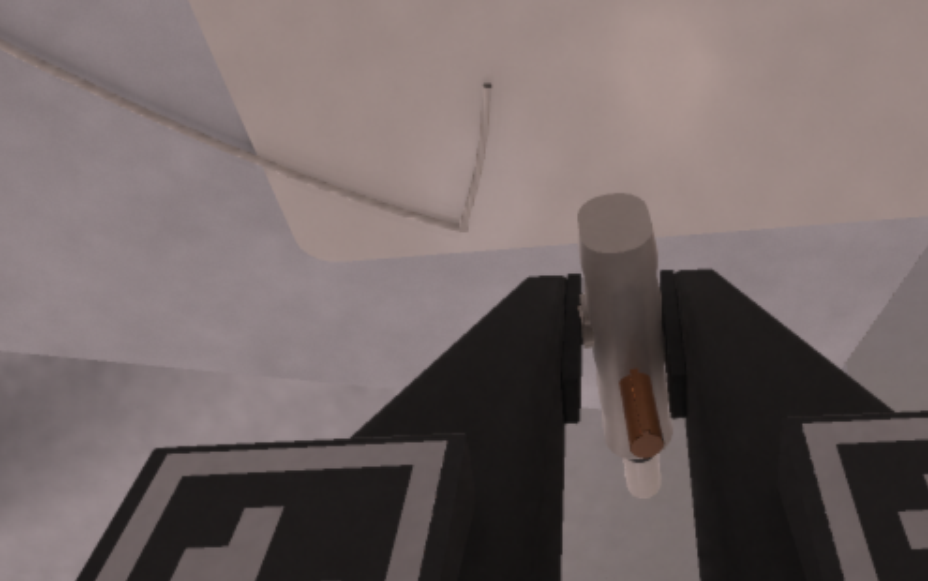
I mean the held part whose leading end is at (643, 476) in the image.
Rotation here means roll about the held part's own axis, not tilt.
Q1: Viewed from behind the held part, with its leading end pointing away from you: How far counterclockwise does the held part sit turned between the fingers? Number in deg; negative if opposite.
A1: 6.3
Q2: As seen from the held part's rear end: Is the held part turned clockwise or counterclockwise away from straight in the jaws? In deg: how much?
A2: 6.3° counterclockwise
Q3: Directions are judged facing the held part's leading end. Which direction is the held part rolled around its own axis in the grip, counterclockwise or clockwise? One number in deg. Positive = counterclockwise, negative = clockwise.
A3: -6.3
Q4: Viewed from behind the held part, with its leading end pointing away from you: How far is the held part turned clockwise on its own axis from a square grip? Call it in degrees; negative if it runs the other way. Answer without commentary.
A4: -6.3
